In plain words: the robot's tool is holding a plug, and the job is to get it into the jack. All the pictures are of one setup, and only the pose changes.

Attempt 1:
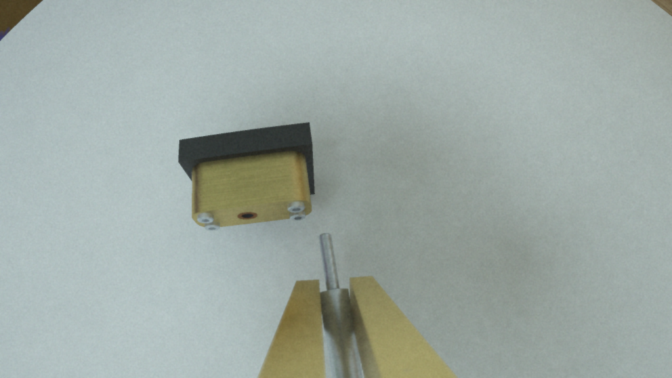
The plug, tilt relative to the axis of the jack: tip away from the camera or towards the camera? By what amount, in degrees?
1° towards
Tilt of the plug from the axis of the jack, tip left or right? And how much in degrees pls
0°
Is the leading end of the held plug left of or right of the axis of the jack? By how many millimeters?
25.1 mm right
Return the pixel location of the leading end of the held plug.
[324, 234]
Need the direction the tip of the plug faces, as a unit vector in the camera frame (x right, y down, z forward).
[-0.16, -0.91, 0.38]
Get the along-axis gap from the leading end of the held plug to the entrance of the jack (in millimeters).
15.3

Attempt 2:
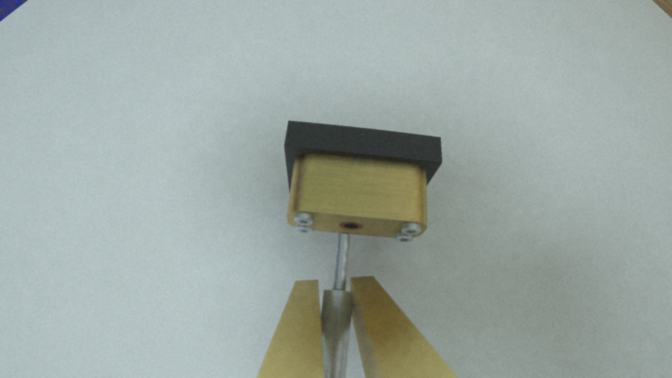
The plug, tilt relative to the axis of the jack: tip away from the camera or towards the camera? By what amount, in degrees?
3° towards
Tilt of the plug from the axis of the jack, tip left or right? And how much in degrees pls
1° right
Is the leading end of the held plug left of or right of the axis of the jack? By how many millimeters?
2.0 mm left
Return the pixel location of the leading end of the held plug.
[344, 233]
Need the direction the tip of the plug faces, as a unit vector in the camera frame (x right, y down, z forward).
[0.09, -0.93, 0.35]
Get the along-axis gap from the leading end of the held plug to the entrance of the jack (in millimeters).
3.0

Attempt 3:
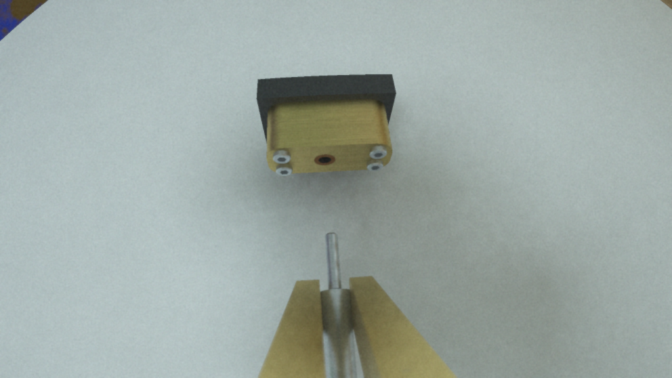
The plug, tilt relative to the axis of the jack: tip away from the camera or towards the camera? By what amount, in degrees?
2° towards
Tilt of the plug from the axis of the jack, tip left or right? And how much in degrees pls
0°
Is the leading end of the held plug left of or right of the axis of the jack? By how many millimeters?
0.4 mm right
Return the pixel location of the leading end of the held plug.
[331, 233]
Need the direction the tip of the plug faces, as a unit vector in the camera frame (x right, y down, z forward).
[-0.07, -0.91, 0.40]
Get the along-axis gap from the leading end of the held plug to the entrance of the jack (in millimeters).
28.4

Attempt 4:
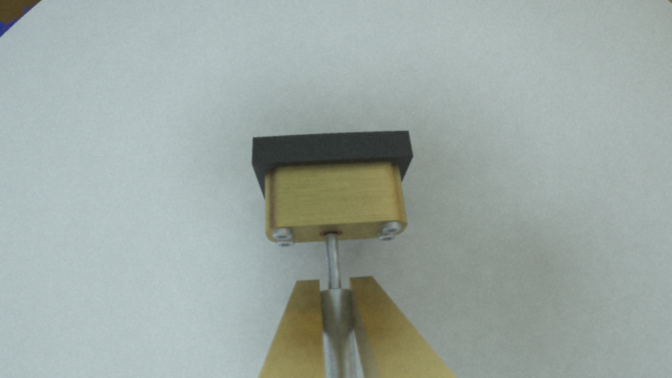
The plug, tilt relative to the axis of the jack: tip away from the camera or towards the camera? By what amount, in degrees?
0°
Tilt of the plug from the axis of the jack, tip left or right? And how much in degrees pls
0°
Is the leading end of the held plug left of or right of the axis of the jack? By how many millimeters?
0.0 mm
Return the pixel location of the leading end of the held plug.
[331, 233]
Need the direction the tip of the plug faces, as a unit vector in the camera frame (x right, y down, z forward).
[-0.07, -0.91, 0.40]
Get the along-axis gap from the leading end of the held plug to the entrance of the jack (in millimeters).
0.2

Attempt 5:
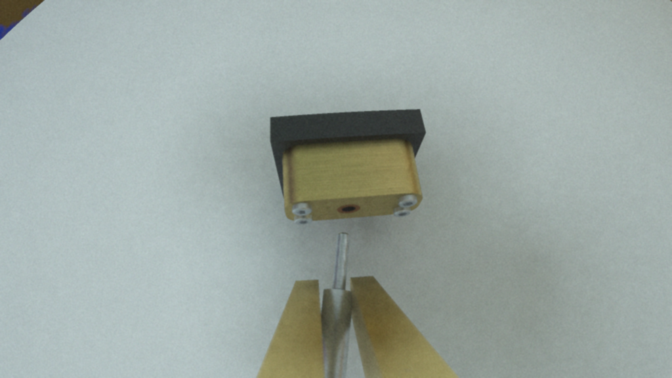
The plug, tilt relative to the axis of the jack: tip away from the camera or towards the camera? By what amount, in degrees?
1° towards
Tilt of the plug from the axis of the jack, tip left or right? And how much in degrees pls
11° right
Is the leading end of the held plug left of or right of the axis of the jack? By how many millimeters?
2.4 mm left
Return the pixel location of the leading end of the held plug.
[343, 233]
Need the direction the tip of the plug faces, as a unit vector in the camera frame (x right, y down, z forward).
[0.09, -0.92, 0.38]
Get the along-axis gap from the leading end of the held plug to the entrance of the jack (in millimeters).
8.1

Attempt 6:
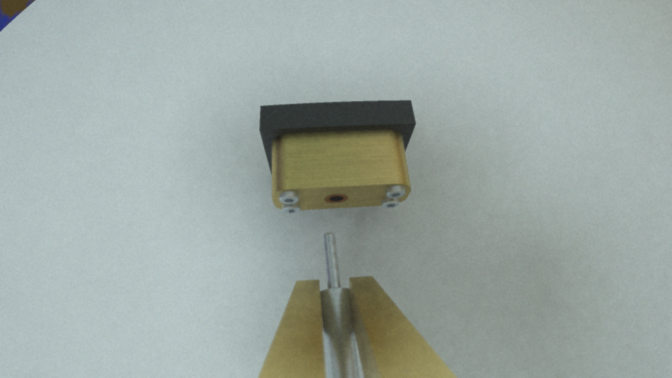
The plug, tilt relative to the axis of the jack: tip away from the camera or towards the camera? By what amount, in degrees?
2° away
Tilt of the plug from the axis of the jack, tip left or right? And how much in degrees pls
2° left
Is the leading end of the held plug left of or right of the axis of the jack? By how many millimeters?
3.2 mm left
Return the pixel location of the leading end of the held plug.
[328, 234]
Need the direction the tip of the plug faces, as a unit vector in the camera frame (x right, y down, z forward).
[-0.10, -0.90, 0.42]
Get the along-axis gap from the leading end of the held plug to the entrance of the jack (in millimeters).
10.9
